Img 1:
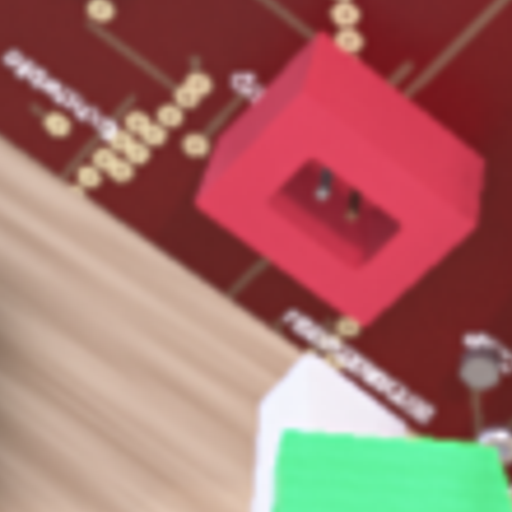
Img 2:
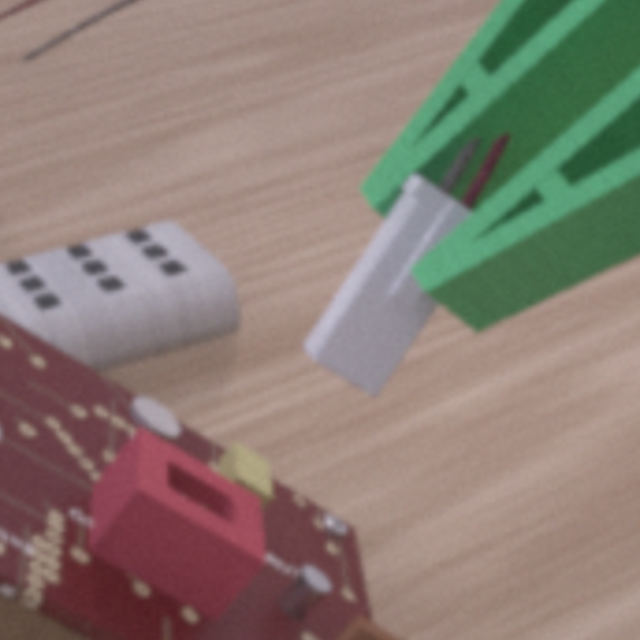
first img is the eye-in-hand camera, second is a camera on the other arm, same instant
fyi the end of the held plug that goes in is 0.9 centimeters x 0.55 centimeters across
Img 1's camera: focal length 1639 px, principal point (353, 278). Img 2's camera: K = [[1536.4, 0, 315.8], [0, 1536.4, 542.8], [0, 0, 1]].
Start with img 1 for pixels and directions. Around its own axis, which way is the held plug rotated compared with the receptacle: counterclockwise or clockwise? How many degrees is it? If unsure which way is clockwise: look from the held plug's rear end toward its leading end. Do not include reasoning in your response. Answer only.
1 deg clockwise

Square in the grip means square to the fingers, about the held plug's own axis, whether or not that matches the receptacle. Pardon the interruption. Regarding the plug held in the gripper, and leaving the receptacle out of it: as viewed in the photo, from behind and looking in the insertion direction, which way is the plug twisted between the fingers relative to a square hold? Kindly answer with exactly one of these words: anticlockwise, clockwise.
clockwise

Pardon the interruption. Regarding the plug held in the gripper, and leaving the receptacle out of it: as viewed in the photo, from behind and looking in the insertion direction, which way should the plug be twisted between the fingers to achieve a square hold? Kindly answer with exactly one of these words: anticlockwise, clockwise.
anticlockwise

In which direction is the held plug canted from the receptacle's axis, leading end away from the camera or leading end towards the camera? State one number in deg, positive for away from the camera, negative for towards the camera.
13

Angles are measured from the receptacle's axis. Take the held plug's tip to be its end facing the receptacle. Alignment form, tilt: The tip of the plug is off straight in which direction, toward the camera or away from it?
The tip is off straight by 13° away from the camera.

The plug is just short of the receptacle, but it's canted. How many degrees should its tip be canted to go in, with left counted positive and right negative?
-6°

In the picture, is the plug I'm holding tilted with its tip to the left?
Yes

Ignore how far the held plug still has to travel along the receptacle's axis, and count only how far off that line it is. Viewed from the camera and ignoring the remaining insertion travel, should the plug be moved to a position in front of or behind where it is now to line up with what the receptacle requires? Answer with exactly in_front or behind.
in_front

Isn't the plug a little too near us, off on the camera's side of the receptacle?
No
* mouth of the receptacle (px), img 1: (334, 215)
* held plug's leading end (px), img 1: (333, 414)
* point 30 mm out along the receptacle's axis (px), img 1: (273, 470)
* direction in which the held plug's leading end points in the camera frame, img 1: [-0.02, -0.41, 0.91]
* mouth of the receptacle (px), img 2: (202, 493)
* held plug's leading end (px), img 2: (338, 373)
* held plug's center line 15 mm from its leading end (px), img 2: (414, 259)
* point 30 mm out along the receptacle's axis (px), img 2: (360, 298)
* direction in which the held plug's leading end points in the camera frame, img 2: [-0.55, 0.81, 0.19]
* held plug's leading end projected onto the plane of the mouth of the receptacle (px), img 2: (227, 507)
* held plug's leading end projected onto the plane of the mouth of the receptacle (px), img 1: (369, 241)
